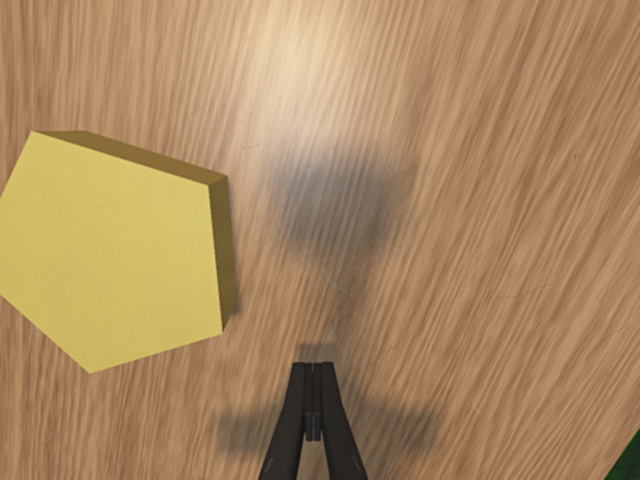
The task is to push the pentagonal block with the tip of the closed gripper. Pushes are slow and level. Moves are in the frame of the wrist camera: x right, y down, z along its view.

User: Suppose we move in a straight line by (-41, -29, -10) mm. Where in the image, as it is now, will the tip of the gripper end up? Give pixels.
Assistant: (182, 296)

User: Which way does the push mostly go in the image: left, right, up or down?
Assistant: left

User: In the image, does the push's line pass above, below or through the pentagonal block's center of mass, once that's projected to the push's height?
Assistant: Through it

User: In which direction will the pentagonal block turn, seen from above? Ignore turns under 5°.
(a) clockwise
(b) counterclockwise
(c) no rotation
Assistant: c

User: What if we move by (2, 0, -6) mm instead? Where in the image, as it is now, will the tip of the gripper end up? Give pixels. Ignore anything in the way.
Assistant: (318, 382)

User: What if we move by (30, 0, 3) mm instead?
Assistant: (398, 372)

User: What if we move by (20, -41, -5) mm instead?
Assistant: (374, 255)

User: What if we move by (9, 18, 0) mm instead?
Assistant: (338, 428)
